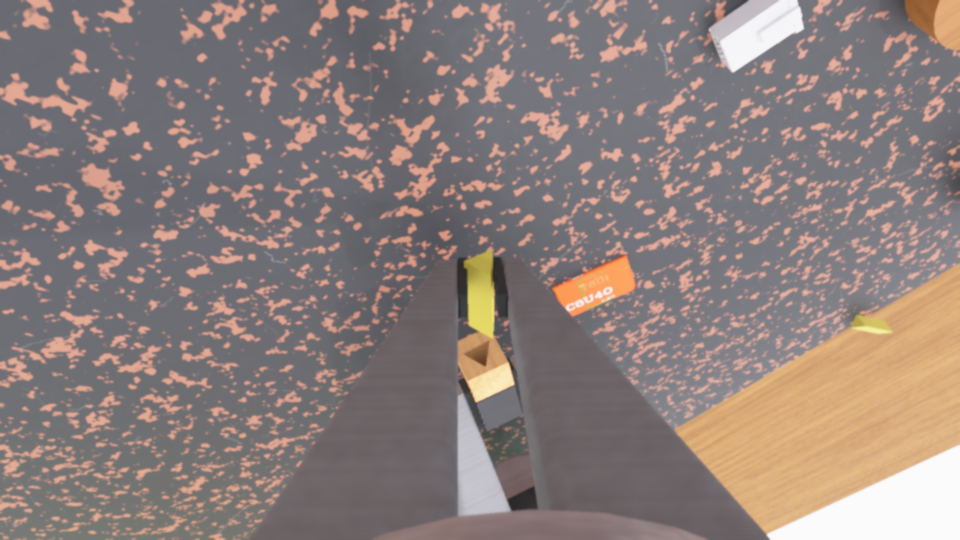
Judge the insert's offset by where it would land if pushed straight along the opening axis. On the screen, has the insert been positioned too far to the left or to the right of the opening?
It has been positioned too far to the right.
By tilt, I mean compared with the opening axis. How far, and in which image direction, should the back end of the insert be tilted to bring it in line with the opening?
7° to the left
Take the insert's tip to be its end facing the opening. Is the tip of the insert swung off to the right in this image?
No.
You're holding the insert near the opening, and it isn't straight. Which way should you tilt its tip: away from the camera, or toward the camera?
toward
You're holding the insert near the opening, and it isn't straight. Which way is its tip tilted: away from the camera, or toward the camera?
away
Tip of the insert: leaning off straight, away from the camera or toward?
Away
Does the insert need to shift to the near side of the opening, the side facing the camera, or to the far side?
far
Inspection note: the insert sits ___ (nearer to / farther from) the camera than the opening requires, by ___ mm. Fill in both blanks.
Nearer to, 1.7 mm
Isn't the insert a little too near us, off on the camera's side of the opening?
Yes
